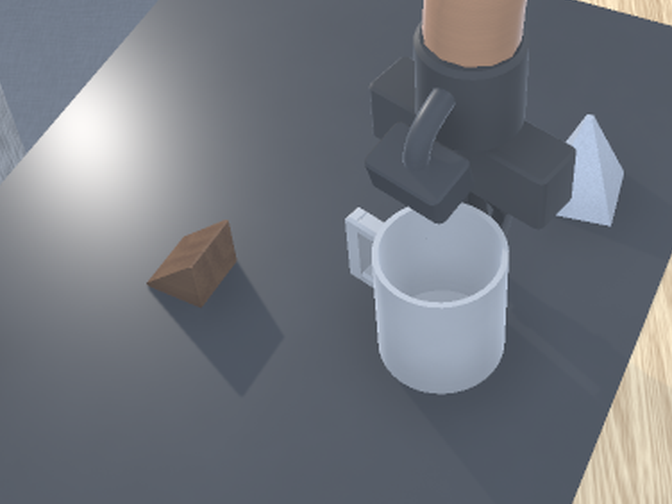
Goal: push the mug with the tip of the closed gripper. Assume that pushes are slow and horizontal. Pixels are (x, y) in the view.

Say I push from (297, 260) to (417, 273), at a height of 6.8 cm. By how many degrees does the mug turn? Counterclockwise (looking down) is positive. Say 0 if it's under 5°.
27
